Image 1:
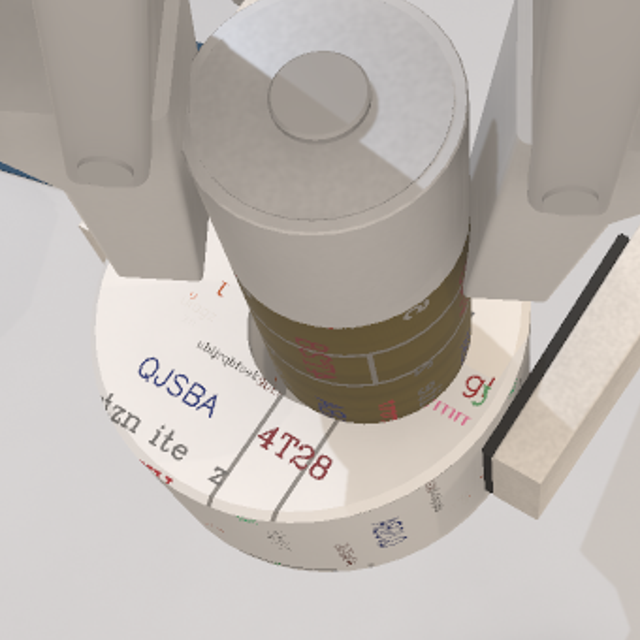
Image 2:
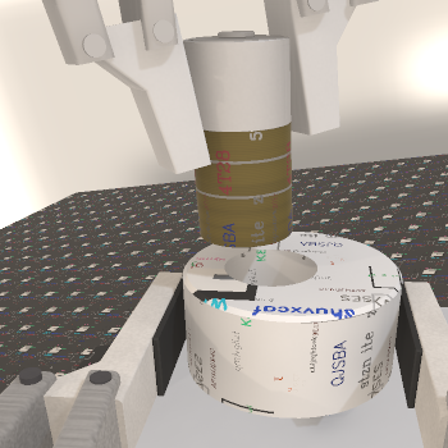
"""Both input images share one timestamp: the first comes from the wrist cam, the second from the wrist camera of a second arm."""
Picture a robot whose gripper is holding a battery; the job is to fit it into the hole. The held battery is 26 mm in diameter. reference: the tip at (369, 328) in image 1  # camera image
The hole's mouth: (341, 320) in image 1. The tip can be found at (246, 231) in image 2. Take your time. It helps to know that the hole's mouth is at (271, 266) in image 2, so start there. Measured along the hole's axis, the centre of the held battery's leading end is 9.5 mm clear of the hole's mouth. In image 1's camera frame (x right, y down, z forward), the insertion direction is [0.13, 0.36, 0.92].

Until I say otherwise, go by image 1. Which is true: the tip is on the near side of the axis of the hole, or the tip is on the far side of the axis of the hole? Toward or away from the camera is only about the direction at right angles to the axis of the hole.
Near side
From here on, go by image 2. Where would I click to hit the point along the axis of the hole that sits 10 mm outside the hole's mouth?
(271, 233)
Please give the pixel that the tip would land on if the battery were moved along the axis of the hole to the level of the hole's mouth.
(246, 262)
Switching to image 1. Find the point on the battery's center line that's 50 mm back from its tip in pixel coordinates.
(320, 101)
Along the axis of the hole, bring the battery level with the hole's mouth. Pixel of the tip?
(377, 357)
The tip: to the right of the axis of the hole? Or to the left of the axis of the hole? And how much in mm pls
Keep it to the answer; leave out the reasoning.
Right, 3.1 mm
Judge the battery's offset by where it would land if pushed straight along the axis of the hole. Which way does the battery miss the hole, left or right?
right
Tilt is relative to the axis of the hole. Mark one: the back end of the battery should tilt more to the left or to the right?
left
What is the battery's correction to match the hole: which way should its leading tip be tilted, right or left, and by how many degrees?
Right, 2 degrees
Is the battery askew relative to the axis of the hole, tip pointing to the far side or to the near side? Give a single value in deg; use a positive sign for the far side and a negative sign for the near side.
2
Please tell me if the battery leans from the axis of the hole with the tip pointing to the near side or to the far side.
Far side
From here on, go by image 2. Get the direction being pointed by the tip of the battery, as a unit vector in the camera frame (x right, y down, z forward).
[0.02, 0.89, 0.45]
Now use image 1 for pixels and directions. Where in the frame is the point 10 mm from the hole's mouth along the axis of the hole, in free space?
(330, 288)
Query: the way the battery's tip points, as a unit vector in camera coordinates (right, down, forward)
[0.09, 0.35, 0.93]
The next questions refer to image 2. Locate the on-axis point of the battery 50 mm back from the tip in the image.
(236, 37)
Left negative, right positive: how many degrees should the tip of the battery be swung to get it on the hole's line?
-2°
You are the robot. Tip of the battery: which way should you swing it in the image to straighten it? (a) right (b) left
b
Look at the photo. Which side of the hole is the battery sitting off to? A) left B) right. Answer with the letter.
A
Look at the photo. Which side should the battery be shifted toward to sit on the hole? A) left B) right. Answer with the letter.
B
